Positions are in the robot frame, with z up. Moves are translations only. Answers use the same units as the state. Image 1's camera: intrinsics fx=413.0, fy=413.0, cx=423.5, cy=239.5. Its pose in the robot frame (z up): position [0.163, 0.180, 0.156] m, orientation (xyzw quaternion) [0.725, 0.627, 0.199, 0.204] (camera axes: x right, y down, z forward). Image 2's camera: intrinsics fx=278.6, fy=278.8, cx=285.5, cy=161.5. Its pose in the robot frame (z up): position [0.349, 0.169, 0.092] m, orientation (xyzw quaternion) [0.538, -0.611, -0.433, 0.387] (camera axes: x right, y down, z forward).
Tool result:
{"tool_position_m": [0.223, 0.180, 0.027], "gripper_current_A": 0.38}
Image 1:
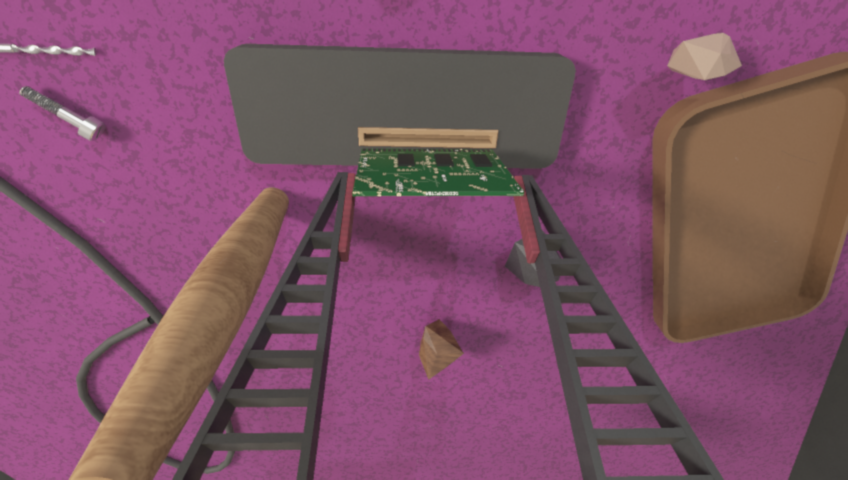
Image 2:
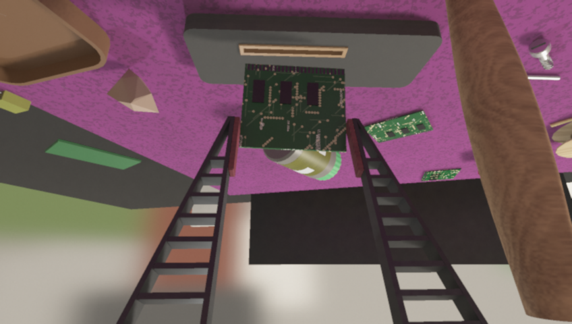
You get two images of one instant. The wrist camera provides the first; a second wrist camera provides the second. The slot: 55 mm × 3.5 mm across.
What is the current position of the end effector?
[0.223, 0.180, 0.027]

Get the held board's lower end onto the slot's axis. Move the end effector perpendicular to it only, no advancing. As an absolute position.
[0.222, 0.181, 0.027]

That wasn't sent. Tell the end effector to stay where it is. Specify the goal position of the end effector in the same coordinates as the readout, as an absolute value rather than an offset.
[0.223, 0.180, 0.027]
